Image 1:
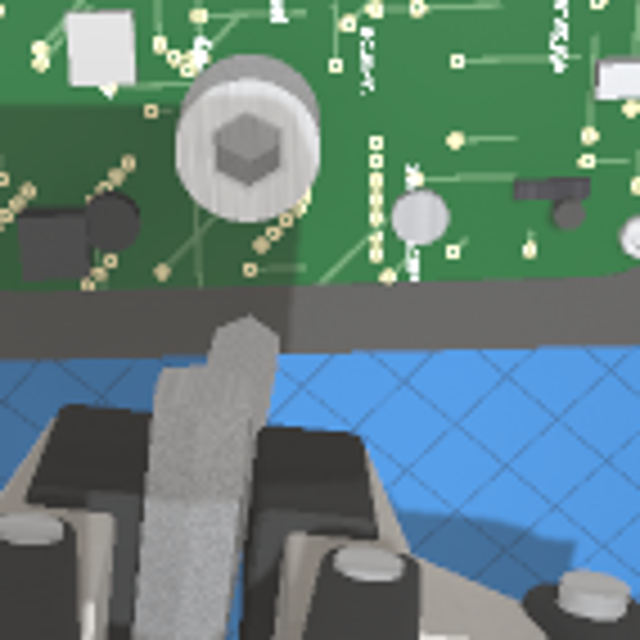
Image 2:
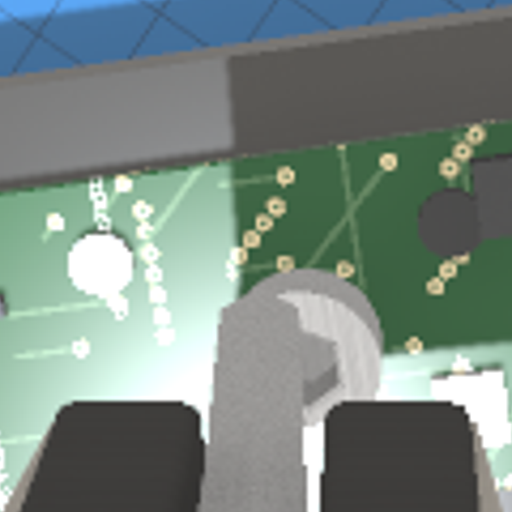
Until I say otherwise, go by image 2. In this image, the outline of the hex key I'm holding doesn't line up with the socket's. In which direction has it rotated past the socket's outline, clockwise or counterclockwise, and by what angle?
Clockwise, 8.0°.
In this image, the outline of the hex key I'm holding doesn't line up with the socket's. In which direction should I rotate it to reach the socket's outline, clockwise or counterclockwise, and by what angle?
Counterclockwise, 8.0°.
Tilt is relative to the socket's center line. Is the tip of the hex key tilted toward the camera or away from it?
toward
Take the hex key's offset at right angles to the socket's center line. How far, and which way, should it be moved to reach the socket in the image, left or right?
4.5 mm right
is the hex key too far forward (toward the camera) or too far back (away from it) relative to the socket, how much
too far forward, 11.1 mm
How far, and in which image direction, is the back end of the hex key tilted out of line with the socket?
4.5° to the right
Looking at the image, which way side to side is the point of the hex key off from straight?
Left
